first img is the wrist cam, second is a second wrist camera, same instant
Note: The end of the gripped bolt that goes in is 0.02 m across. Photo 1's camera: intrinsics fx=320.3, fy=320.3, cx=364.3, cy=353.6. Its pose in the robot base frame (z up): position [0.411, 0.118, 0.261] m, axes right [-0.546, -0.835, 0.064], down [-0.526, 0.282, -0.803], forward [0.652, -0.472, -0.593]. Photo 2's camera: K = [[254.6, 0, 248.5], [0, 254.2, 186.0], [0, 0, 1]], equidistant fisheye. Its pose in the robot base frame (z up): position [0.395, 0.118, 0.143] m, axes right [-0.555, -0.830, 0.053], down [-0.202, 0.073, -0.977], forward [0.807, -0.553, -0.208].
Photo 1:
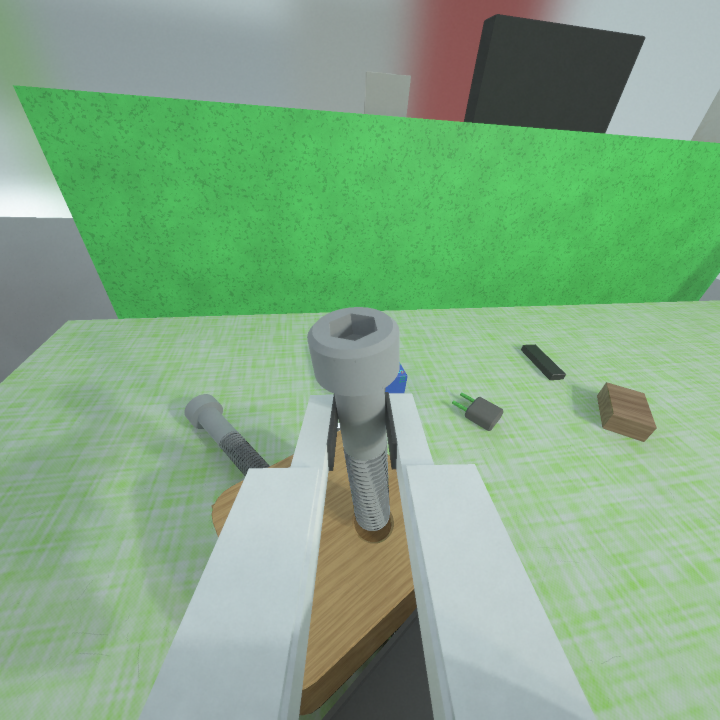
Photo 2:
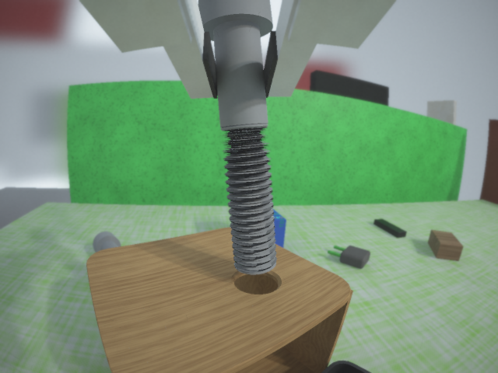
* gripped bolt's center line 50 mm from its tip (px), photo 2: (246, 155)
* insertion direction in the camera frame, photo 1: [-0.06, 0.80, 0.59]
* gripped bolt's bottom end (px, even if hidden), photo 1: (372, 513)
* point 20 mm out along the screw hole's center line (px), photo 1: (375, 502)
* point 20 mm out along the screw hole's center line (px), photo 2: (259, 242)
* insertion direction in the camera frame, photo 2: [-0.05, 0.98, 0.21]
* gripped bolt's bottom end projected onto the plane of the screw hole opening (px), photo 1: (371, 521)
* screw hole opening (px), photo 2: (256, 279)
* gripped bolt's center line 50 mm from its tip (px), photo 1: (366, 458)
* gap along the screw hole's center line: 8.4 mm
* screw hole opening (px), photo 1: (373, 521)

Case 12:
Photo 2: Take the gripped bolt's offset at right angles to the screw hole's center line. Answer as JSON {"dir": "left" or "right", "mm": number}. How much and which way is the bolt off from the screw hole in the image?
{"dir": "left", "mm": 1.0}

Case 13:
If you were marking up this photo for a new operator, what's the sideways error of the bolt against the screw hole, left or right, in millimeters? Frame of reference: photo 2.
Left, 1.0 mm

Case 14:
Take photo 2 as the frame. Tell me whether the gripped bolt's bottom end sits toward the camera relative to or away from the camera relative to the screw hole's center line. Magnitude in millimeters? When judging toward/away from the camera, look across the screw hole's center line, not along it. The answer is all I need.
toward, 0.1 mm
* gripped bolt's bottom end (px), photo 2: (255, 264)
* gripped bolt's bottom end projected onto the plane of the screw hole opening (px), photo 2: (254, 279)
